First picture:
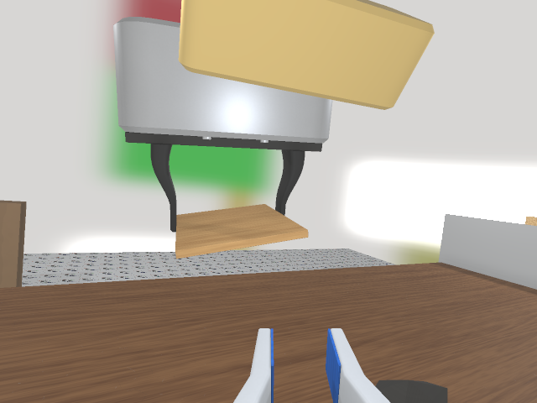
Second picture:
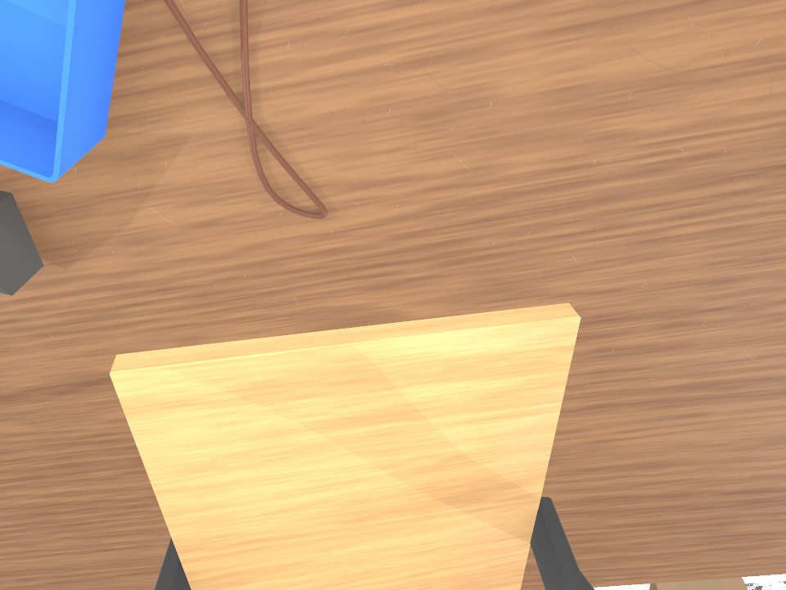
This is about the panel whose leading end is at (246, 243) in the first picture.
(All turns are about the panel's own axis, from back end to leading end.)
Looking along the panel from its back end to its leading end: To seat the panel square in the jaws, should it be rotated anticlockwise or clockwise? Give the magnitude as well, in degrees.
anticlockwise, 6.4 degrees

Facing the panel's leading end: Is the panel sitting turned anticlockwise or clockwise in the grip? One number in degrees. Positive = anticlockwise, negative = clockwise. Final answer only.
+6.4

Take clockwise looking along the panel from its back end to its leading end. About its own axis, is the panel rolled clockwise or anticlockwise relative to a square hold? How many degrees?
clockwise, 6.4 degrees
